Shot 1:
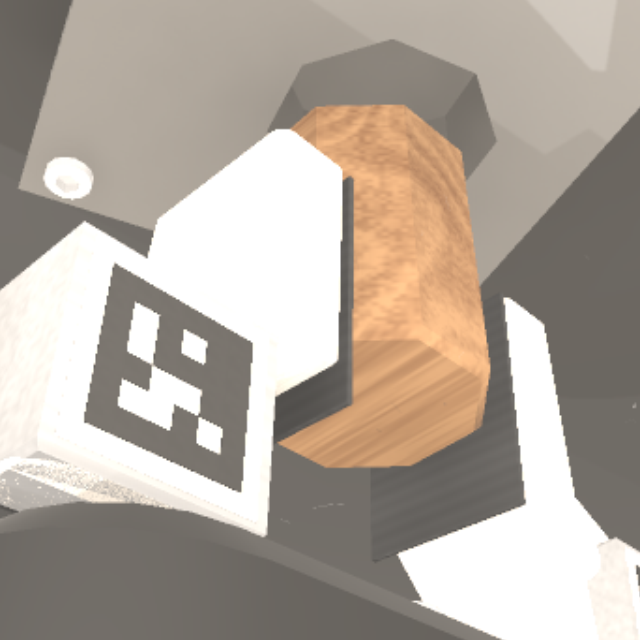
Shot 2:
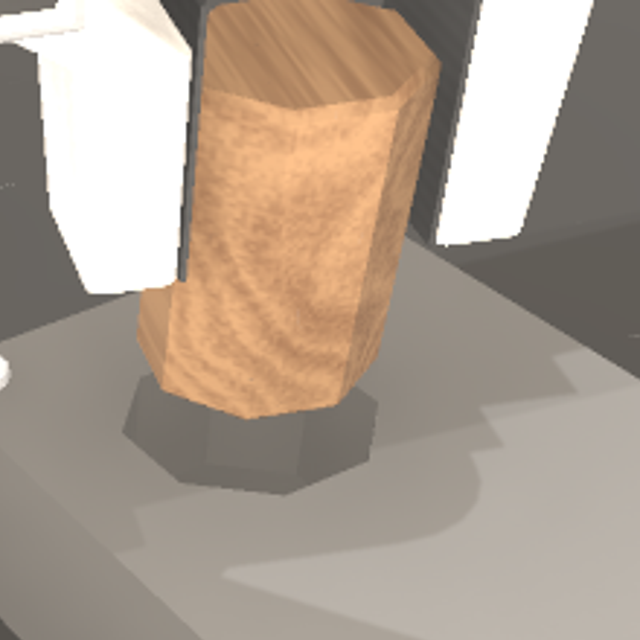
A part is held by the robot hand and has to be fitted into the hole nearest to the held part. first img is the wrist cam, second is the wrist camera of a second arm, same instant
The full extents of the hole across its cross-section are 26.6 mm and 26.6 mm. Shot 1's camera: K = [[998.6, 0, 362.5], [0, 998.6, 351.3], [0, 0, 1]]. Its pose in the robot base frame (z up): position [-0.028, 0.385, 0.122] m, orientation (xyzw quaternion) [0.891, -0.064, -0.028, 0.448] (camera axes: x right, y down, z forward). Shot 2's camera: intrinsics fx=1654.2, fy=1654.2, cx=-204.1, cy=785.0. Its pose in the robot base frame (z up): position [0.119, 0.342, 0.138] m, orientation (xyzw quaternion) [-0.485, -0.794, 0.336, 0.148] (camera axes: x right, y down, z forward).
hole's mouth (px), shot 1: (382, 136)
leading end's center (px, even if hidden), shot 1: (360, 180)
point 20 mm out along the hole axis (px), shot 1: (386, 255)
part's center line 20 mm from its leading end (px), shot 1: (364, 302)
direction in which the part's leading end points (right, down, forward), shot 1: [-0.03, -0.78, 0.62]
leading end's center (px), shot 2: (254, 354)
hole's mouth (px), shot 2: (250, 417)
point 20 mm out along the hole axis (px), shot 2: (271, 254)
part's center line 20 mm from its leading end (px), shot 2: (280, 187)
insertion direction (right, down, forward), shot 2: [0.09, 0.68, 0.73]
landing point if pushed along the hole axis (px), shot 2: (248, 400)
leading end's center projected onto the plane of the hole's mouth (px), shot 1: (360, 146)

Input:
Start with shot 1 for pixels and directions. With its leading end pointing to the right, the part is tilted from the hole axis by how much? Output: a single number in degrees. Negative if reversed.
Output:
-1

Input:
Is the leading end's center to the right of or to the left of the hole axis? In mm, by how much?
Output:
3 mm left

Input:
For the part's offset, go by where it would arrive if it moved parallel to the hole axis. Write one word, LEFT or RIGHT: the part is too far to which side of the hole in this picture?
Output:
LEFT

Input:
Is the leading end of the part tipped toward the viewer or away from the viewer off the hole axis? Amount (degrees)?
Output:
2 degrees away

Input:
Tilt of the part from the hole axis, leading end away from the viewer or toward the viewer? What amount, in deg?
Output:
2 degrees away

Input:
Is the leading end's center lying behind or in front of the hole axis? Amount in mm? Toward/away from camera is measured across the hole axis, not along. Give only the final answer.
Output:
2 mm behind

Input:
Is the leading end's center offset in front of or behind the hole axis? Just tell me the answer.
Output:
behind
